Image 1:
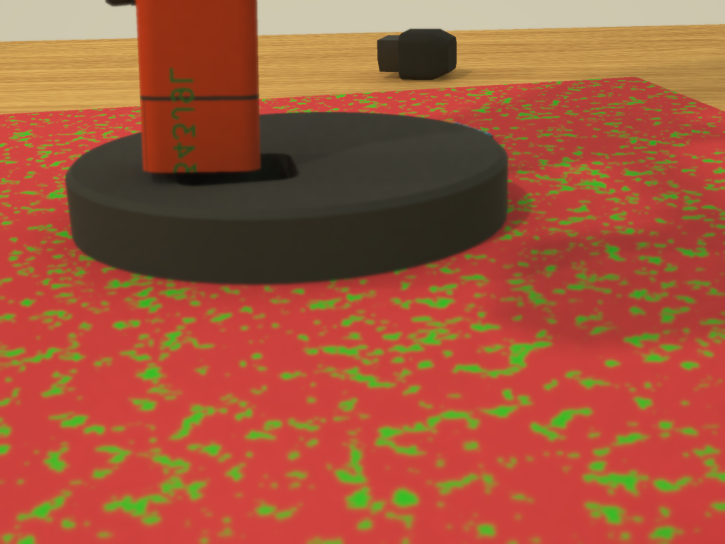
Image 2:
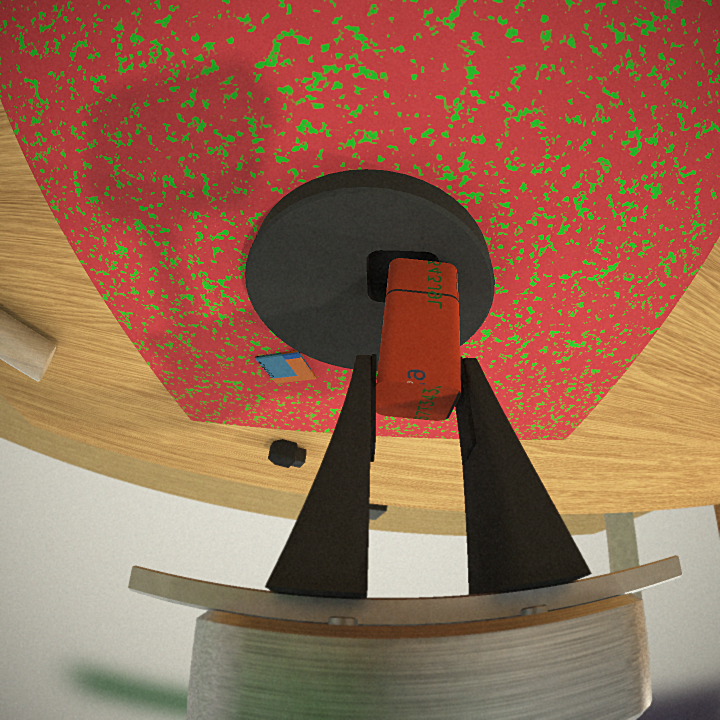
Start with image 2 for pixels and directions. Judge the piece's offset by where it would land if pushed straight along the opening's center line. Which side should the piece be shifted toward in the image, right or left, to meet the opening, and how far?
Left, 6.3 mm

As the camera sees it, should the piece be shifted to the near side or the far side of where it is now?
the near side

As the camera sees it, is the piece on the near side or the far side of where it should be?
the far side

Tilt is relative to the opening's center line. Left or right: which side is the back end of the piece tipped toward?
Left

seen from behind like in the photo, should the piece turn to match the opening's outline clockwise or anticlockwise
anticlockwise

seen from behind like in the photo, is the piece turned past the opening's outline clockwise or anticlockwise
clockwise

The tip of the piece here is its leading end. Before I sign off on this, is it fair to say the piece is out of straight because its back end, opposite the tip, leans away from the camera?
Yes
